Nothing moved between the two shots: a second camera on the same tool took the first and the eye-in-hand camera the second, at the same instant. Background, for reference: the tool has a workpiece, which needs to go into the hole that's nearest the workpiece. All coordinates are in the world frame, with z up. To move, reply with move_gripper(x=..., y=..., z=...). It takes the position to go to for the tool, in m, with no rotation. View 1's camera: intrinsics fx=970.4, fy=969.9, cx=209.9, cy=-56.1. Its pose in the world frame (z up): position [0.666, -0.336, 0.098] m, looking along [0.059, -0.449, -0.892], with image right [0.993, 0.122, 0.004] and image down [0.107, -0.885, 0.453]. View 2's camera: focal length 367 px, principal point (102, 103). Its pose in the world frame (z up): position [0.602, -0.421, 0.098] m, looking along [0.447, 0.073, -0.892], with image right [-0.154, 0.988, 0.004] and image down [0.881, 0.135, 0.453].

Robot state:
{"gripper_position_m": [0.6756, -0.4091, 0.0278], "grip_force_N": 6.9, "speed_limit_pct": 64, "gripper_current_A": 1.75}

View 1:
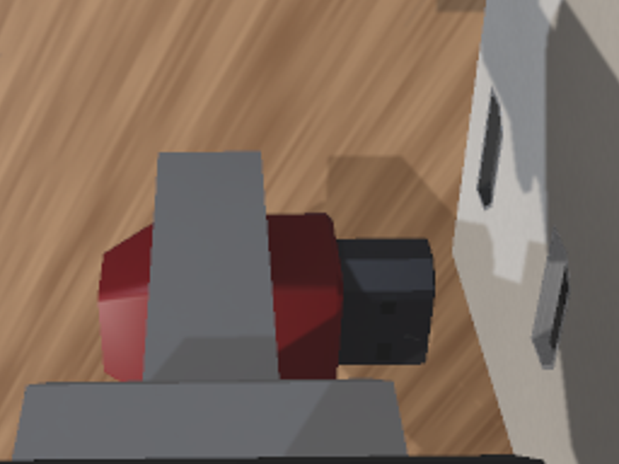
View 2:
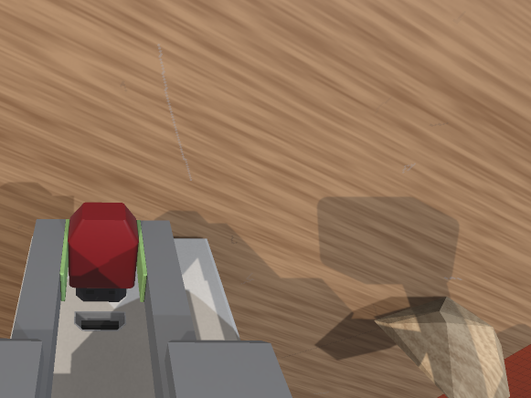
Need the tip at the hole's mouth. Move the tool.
move_gripper(x=0.6877, y=-0.4075, z=0.0276)
